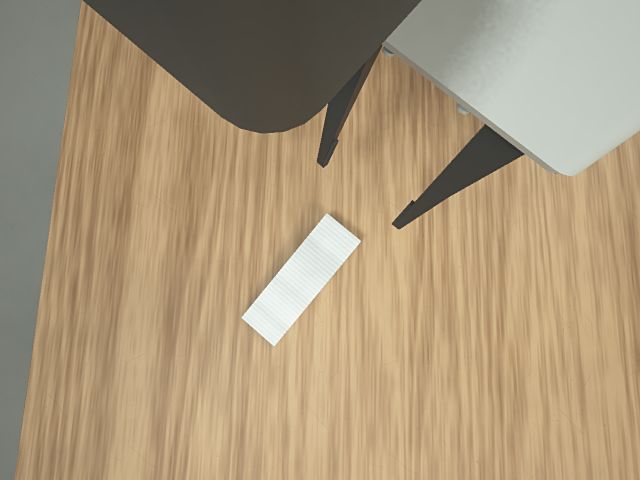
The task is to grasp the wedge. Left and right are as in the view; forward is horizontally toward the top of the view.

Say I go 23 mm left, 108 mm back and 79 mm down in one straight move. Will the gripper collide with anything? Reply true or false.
false
